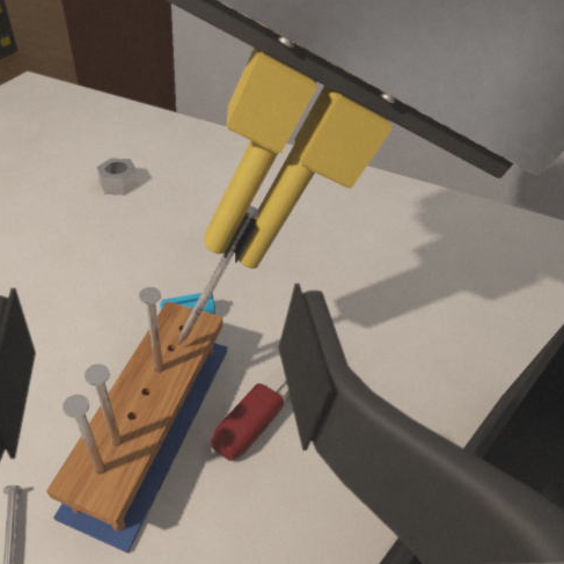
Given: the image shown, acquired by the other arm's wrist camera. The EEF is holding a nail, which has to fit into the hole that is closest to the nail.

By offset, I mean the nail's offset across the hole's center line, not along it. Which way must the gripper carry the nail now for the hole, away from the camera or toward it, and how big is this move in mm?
Away from the camera, 1 mm.
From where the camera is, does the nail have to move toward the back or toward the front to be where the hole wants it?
back
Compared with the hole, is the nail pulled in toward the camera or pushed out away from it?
Pulled in
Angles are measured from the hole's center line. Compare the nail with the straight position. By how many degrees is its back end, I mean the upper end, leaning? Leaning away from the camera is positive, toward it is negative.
+8°
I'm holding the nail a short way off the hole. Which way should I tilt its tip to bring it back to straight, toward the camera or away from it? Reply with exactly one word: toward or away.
away
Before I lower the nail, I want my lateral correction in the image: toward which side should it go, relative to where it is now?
The left.
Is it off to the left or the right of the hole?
right
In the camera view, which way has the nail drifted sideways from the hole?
To the right
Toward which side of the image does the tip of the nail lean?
Left
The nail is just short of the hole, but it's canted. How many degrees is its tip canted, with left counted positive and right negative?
+26°
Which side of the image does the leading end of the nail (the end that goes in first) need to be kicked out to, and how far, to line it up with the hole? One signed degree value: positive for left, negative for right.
-26°
